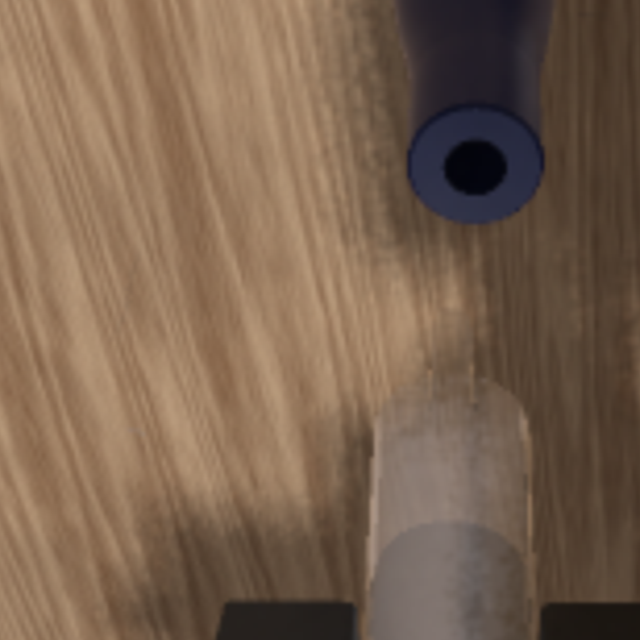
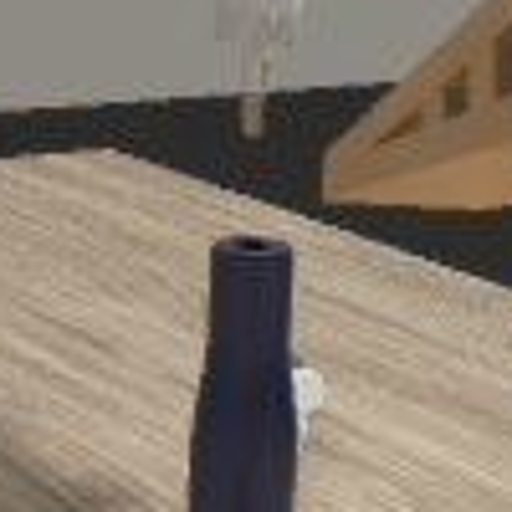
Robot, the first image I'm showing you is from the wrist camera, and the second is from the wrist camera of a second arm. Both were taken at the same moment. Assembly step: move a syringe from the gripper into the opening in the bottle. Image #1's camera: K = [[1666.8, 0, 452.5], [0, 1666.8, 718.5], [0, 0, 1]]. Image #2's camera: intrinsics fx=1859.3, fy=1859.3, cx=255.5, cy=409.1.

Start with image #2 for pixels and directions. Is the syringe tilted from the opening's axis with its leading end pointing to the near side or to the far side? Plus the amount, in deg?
0 deg
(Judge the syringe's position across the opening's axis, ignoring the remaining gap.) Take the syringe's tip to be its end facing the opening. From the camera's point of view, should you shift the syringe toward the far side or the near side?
The near side
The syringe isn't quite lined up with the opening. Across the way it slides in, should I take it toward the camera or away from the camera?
toward
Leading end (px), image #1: (452, 323)
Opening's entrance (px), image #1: (475, 167)
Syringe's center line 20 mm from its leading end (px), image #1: (451, 485)
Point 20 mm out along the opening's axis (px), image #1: (476, 310)
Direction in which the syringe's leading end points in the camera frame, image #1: [0.01, -0.77, 0.63]
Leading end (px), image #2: (251, 133)
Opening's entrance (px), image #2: (252, 245)
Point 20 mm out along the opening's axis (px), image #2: (258, 106)
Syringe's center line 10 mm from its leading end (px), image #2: (254, 64)
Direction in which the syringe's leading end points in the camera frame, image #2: [-0.05, 0.94, 0.33]
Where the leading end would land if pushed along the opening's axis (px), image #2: (247, 236)
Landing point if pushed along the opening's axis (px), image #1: (453, 217)
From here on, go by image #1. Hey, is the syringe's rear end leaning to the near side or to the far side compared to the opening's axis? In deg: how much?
0 deg
